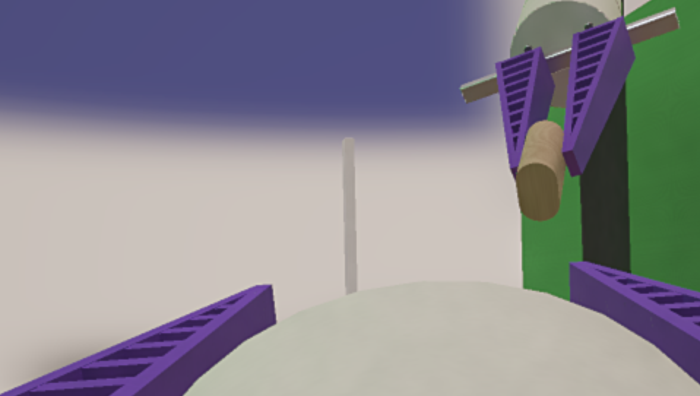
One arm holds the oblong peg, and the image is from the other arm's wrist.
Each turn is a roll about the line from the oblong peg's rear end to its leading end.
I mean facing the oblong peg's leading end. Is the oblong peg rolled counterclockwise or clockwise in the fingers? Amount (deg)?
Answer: Clockwise, 14 deg
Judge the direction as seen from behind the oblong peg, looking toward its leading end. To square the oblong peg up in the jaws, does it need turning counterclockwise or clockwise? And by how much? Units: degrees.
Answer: Clockwise, 14 deg
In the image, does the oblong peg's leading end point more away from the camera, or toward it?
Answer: Toward
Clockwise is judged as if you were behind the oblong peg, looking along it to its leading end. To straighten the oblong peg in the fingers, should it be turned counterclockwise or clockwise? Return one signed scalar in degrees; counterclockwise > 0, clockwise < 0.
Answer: -14
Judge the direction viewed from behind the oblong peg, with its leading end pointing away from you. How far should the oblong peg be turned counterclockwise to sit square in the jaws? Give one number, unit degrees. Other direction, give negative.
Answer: -14
